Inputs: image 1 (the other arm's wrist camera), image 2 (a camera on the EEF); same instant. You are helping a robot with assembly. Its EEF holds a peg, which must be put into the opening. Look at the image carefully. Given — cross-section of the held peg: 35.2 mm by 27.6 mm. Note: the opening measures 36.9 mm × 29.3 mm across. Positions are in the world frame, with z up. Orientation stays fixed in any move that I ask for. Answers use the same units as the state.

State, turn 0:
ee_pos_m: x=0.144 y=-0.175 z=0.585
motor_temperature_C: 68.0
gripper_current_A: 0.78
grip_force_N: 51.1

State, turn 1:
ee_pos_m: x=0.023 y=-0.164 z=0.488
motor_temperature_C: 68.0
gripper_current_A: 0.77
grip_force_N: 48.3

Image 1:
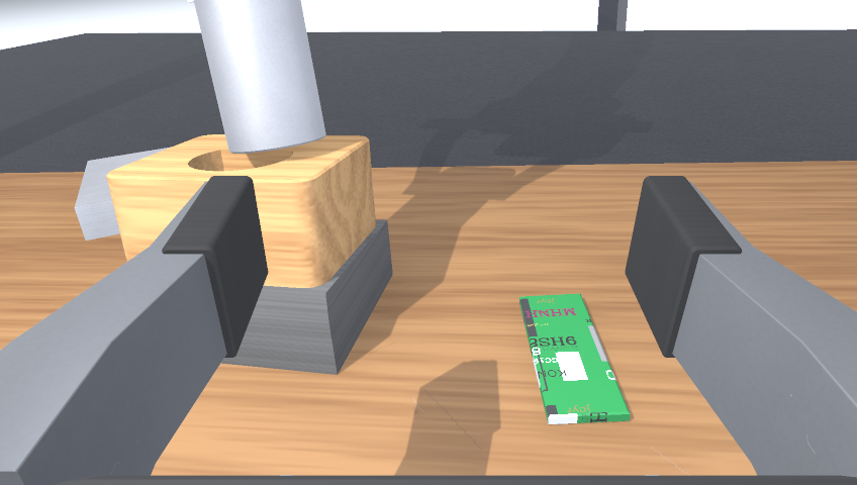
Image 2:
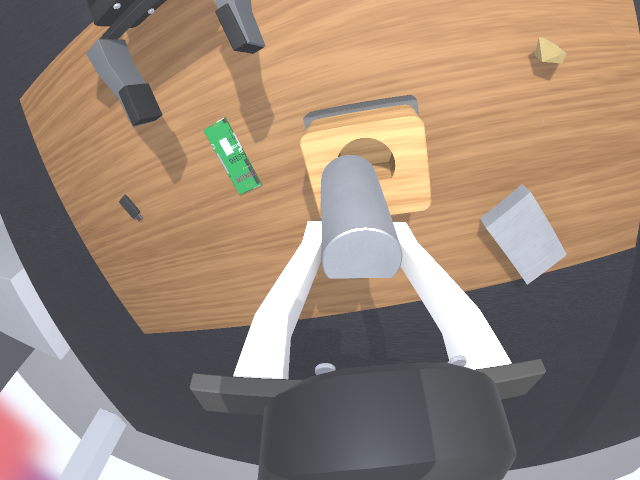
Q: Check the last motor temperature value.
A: 68.0 C
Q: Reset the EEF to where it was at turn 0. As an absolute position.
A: x=0.144 y=-0.175 z=0.585
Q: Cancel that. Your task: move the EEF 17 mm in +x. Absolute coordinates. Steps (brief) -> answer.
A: Now at x=0.023 y=-0.164 z=0.488
Move by x=0.017 y=0.000 z=0.000
x: 0.023 + 0.017 = 0.040
y: -0.164 + 0.000 = -0.164
z: 0.488 + 0.000 = 0.488
So: x=0.040 y=-0.164 z=0.488
